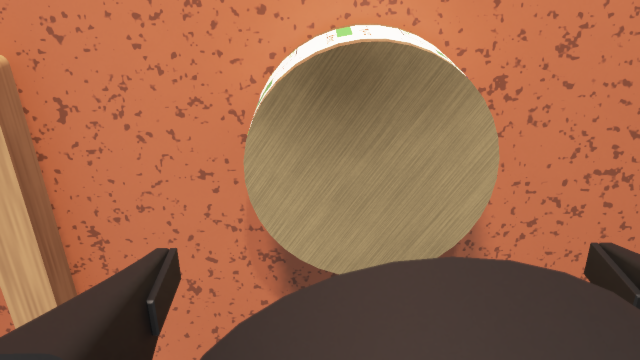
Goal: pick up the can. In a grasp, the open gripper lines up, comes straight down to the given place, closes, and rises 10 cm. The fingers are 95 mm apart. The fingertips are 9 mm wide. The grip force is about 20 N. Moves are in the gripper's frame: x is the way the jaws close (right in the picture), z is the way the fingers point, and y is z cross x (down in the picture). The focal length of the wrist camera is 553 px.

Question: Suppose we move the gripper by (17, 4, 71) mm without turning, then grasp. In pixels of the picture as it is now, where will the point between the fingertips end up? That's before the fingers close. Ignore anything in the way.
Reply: (407, 159)

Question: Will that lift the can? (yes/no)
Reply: no
